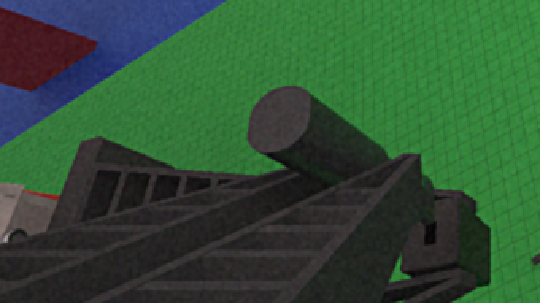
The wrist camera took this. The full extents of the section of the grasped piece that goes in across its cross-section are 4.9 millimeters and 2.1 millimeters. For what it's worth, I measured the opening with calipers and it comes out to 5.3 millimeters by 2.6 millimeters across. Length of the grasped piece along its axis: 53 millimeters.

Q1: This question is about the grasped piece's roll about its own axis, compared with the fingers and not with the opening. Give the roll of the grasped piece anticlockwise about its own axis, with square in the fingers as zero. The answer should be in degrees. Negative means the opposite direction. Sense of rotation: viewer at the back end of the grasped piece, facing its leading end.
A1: 13
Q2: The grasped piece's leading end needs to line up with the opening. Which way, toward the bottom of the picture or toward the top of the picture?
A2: Down
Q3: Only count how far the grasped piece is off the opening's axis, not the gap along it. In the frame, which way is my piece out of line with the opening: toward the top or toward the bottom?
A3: top
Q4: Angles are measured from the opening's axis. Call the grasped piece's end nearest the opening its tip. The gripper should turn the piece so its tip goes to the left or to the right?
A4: So the tip goes to the left.
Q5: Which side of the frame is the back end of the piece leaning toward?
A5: Left
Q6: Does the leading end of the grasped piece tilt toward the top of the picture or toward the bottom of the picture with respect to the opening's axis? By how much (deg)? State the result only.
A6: 2° up
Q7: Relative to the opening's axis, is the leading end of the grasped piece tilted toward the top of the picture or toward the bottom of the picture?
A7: Up
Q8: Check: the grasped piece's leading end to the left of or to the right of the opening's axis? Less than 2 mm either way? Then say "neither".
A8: Right
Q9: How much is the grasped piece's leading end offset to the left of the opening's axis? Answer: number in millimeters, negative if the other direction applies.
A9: -2.7
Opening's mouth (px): (430, 233)
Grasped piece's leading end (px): (429, 213)
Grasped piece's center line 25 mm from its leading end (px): (373, 177)
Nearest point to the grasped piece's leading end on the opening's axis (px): (415, 222)
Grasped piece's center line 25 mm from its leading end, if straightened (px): (379, 172)
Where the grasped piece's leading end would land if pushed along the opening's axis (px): (443, 224)
